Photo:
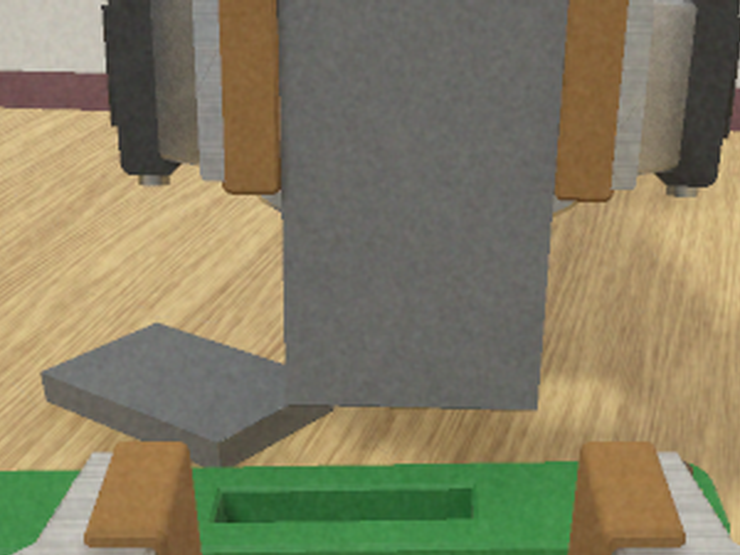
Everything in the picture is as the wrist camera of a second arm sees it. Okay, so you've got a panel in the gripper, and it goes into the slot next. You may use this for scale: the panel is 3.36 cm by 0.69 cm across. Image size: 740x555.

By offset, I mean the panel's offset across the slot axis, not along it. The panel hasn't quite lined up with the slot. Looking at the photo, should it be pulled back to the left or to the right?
It should be pulled back to the left.

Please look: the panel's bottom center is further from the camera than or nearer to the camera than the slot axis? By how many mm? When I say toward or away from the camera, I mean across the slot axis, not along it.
6.3 mm further

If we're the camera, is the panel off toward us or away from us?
away from us

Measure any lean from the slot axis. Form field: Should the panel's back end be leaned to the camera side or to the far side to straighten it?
The back end should be leaned 9° to the camera side.
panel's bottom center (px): (411, 401)
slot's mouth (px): (344, 502)
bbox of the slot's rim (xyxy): [212, 484, 474, 520]
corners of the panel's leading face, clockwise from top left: (290, 390), (533, 396), (537, 411), (285, 405)
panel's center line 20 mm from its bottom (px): (415, 250)
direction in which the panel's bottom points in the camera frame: [-0.02, 0.90, 0.43]
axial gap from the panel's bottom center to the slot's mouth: 11.8 mm
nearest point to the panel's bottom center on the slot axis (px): (339, 425)
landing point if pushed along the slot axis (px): (413, 476)
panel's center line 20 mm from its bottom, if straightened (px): (408, 257)
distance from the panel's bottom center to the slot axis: 11.6 mm
